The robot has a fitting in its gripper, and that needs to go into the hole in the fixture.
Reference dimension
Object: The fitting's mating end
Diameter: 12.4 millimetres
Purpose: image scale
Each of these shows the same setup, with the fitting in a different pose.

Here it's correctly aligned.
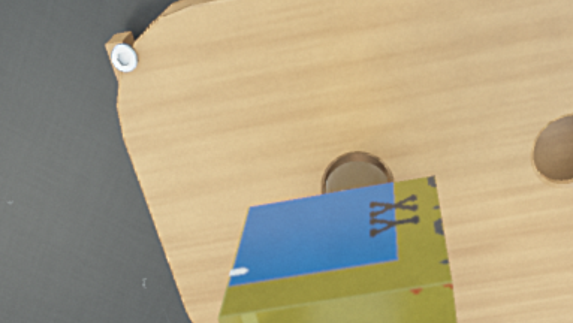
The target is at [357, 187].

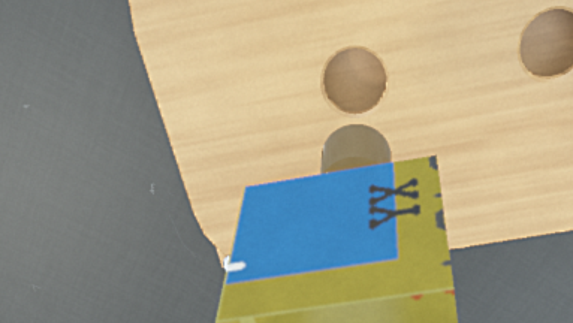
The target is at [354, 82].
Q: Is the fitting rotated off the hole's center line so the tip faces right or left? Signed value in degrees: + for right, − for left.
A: 0
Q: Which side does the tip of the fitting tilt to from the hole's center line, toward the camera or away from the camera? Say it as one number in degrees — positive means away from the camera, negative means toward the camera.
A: -7
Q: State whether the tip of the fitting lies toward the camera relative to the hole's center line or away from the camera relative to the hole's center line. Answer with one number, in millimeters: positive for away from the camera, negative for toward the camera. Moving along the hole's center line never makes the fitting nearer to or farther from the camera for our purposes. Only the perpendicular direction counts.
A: 5

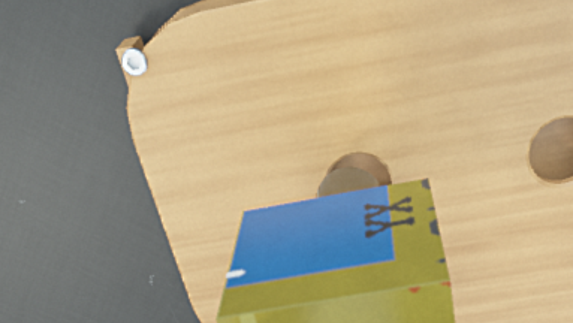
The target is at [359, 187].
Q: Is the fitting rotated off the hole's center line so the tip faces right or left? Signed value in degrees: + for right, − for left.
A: -1
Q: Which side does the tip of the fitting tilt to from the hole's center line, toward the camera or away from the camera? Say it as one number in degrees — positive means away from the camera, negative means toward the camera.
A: 1
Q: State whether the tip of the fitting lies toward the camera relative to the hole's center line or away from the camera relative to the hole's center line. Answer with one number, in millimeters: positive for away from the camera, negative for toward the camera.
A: -1

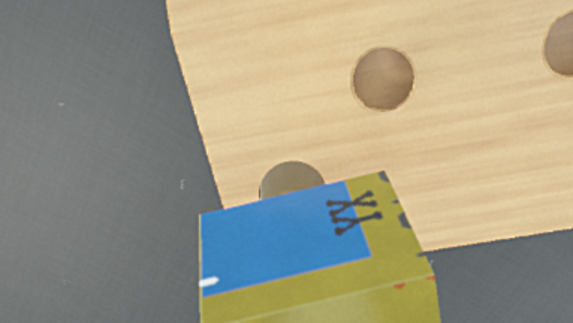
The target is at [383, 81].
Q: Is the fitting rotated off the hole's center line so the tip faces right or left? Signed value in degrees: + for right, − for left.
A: -10
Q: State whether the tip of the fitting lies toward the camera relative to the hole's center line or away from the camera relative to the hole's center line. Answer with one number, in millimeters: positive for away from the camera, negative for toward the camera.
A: 12

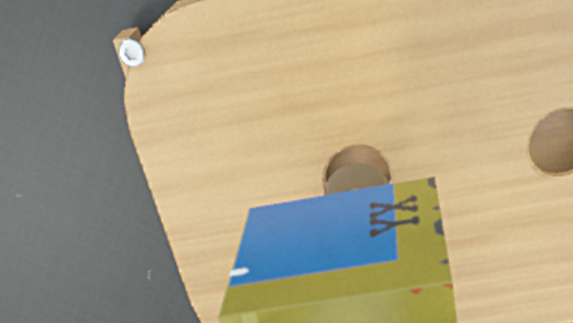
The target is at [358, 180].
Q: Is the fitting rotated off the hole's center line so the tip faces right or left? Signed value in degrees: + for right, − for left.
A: 0
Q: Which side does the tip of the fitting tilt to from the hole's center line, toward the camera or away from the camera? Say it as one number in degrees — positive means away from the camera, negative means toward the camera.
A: 0
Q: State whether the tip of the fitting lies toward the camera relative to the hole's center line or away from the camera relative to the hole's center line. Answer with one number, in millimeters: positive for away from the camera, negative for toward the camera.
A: 0

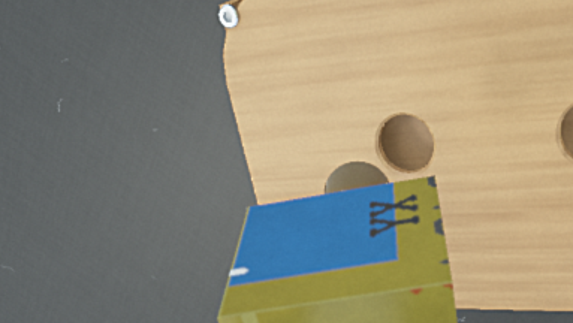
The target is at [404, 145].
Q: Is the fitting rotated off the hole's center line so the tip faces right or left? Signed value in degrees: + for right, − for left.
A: -21
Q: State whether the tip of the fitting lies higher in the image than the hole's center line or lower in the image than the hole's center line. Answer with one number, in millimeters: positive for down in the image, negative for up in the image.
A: -2

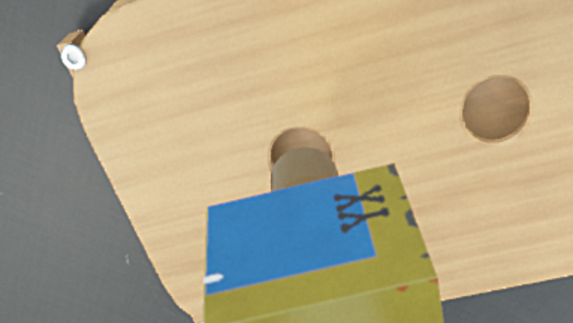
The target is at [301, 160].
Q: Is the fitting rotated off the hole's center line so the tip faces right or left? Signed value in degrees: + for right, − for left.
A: -10
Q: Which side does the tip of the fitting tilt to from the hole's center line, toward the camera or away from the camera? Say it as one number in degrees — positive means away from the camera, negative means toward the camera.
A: 3
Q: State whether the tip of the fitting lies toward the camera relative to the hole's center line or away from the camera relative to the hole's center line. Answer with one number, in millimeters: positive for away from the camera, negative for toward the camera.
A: -4

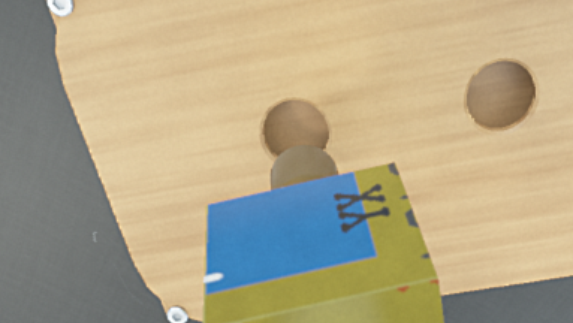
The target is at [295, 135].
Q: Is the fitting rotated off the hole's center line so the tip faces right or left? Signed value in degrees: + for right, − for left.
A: -8
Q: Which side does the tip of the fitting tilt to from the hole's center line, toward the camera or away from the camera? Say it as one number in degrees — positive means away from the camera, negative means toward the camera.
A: -1
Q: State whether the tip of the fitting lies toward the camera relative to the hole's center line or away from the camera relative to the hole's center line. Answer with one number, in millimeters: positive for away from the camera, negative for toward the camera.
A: 3
